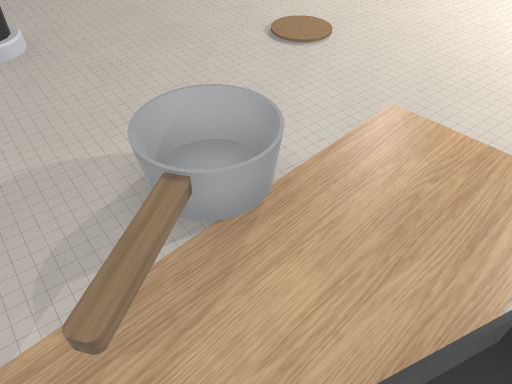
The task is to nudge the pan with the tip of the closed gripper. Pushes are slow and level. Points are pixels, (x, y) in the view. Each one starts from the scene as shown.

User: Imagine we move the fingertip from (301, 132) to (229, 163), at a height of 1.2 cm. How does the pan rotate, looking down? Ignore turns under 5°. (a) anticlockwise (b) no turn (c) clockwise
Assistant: b

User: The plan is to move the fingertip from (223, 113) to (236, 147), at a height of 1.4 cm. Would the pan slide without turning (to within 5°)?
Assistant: No

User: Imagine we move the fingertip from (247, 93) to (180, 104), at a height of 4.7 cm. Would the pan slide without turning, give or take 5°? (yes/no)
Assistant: no

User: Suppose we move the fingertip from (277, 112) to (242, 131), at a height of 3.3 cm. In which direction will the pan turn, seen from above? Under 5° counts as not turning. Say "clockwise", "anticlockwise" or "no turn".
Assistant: no turn

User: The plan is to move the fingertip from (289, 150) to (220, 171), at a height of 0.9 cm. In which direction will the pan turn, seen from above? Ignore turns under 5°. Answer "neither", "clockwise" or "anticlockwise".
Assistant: neither

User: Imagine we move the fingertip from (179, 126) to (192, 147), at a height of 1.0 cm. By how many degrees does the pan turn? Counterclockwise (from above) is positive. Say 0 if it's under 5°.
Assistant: 0

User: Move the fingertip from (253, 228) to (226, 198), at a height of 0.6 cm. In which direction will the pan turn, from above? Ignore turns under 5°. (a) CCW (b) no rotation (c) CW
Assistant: b
